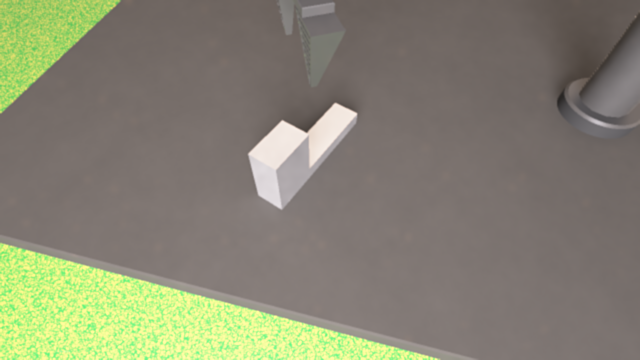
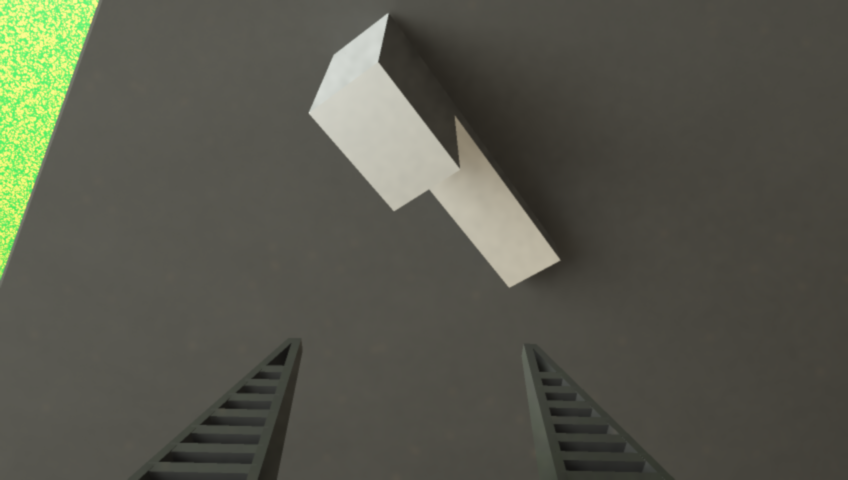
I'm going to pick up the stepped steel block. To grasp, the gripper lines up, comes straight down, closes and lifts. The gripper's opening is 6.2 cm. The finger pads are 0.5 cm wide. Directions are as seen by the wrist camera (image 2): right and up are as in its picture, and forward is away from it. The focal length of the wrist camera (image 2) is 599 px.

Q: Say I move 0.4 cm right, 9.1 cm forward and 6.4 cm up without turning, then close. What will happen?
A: It slips out as the fingers close.

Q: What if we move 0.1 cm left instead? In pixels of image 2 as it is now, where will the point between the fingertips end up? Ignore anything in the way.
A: [410, 346]

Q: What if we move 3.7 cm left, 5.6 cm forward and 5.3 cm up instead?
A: [316, 178]

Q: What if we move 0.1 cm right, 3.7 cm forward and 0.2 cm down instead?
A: [416, 334]

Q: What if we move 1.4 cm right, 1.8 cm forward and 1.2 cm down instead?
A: [457, 373]

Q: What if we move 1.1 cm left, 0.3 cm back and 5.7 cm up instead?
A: [371, 141]

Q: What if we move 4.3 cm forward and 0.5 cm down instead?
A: [414, 340]

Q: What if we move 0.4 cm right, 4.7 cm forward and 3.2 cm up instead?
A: [426, 235]
